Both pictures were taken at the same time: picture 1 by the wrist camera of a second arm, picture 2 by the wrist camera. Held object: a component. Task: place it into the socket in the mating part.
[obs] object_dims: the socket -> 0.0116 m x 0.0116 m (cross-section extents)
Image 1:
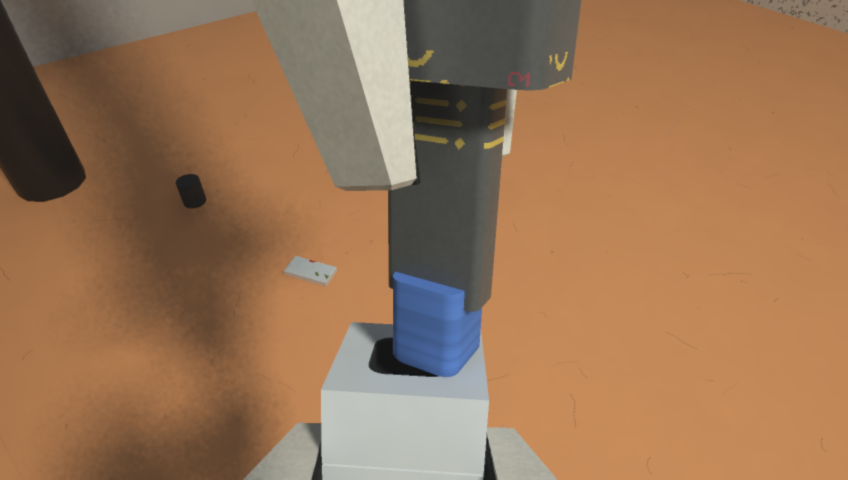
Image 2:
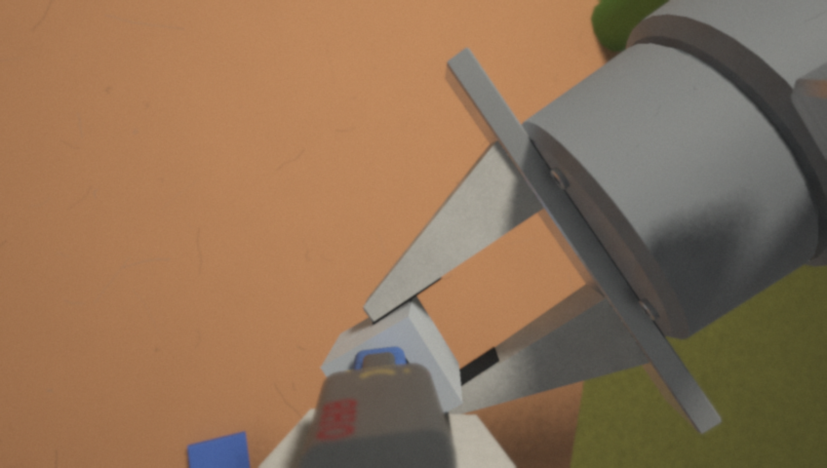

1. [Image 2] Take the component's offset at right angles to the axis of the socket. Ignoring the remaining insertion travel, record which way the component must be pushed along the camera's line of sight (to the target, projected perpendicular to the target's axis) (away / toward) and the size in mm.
Away, 3 mm
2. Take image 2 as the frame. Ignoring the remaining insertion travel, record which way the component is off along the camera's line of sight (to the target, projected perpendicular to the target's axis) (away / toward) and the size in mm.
Toward, 3 mm
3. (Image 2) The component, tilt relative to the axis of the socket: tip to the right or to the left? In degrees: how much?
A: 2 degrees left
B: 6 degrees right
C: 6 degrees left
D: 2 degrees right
C
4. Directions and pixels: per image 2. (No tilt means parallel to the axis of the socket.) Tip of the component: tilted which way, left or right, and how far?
6° to the left
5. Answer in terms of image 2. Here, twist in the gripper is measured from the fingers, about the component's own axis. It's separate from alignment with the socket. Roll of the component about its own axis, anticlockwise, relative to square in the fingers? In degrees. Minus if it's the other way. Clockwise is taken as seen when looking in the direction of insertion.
+8
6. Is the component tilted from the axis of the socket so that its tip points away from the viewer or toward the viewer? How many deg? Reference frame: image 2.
5 degrees away
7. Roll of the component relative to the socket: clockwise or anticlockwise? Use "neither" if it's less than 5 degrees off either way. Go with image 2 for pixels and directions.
Clockwise
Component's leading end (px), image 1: [436, 351]
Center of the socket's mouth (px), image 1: [410, 355]
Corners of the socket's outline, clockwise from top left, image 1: [378, 337], [448, 341], [447, 376], [367, 372]
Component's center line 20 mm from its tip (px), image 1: [441, 231]
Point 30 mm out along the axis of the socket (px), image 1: [417, 162]
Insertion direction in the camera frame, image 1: [-0.04, 0.97, 0.26]
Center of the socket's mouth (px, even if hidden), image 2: [391, 385]
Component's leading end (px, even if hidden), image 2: [381, 372]
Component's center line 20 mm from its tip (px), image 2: [382, 407]
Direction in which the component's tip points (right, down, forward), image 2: [-0.07, -0.06, 1.00]
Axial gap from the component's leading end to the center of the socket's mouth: 1 mm
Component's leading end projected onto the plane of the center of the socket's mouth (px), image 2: [381, 370]
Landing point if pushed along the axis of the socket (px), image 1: [436, 357]
